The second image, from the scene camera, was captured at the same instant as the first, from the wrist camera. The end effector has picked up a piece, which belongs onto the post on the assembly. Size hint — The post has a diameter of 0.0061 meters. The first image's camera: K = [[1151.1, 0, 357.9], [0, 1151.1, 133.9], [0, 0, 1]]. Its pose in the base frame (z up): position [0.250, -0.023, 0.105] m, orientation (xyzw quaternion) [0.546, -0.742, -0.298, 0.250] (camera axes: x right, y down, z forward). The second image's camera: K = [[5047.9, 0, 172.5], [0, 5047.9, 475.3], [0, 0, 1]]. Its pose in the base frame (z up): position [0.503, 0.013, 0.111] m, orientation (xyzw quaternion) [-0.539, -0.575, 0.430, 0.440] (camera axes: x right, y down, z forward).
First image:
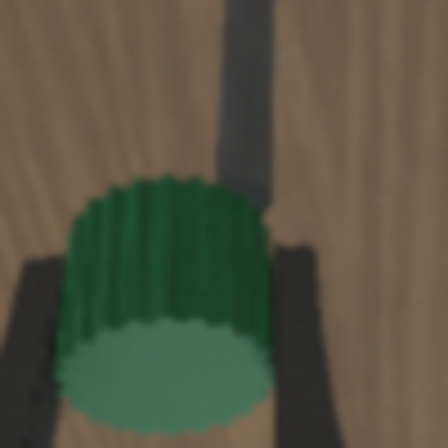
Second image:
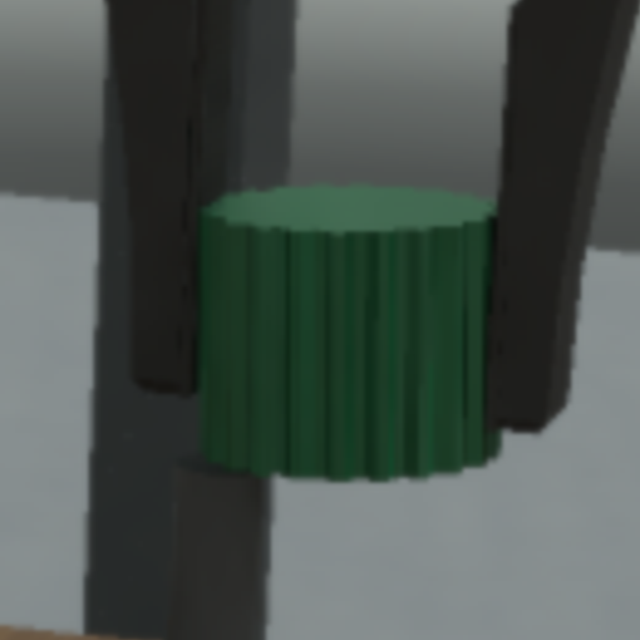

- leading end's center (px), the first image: [170, 239]
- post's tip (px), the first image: [243, 200]
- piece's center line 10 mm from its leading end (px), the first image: [169, 319]
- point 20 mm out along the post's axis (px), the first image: [237, 368]
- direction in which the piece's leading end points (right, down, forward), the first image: [-0.10, -0.72, 0.68]
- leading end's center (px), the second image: [350, 451]
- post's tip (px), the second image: [219, 464]
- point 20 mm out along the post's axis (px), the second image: [233, 177]
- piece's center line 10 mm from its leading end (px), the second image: [350, 308]
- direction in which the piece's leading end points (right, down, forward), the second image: [0.01, 0.98, 0.21]
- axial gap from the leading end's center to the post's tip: 0.8 mm
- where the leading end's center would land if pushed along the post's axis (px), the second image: [350, 461]
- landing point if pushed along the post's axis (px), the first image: [171, 233]

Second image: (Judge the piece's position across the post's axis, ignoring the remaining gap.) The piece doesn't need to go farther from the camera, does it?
No, it doesn't.

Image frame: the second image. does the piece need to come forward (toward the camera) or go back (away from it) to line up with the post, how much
forward, 2.6 mm

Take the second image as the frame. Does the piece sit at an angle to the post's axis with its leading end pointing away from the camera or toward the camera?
toward

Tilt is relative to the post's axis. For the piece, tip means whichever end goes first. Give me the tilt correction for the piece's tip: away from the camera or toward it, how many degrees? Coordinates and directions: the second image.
Away from the camera, 2°

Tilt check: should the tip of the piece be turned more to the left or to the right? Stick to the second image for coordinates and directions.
left

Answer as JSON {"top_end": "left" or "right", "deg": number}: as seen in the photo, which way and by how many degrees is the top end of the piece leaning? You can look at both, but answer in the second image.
{"top_end": "left", "deg": 3}
